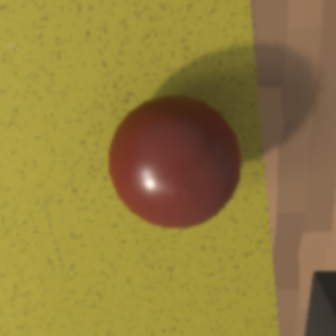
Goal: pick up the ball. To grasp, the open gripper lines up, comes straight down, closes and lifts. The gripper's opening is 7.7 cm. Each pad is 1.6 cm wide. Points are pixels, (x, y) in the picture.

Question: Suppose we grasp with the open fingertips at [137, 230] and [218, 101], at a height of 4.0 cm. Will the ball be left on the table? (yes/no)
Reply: no
